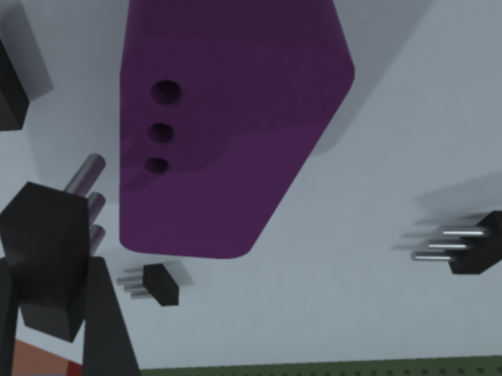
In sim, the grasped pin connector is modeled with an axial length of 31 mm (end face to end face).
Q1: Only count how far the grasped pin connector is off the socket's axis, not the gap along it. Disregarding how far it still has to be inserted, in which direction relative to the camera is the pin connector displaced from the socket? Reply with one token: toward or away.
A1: away
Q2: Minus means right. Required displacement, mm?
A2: -14.0 mm
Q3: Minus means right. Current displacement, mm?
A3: 14.0 mm
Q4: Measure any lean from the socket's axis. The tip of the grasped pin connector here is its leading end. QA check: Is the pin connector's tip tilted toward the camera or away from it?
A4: The tip is tilted 12° away from the camera.
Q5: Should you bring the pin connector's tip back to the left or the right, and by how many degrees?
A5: The left, 17°
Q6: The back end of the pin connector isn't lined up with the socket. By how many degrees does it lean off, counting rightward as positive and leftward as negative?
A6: -17°
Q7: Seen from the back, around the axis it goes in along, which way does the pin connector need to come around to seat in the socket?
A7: Clockwise
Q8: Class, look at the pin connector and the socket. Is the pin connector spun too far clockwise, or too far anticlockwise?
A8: anticlockwise
